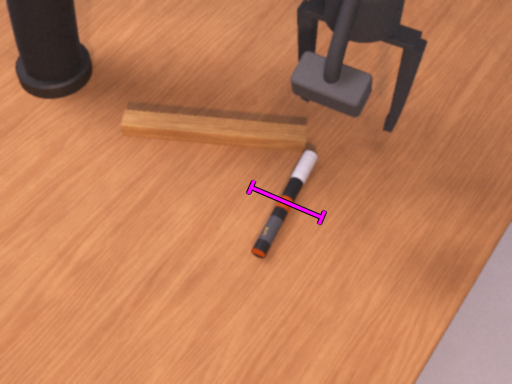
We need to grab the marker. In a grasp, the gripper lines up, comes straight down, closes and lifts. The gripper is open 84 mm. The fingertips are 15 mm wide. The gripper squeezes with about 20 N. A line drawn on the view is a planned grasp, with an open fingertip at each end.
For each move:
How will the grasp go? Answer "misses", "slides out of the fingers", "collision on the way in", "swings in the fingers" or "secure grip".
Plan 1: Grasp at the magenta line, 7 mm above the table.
secure grip
